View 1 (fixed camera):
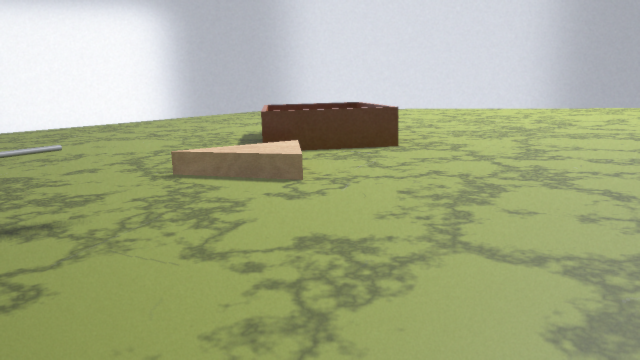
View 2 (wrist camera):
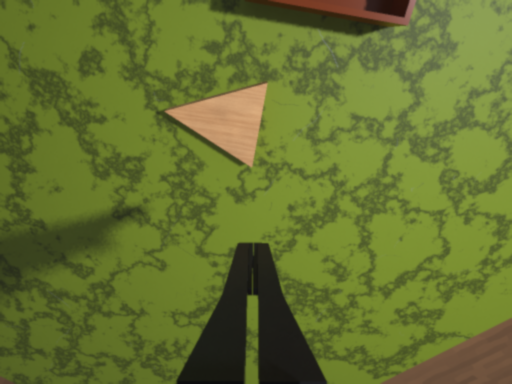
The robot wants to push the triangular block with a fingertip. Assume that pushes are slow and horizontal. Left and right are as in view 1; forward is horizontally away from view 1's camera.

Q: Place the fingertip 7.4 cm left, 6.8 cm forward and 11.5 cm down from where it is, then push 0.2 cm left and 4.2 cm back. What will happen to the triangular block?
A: It slides, and turns counterclockwise by about 15° (seen from above).
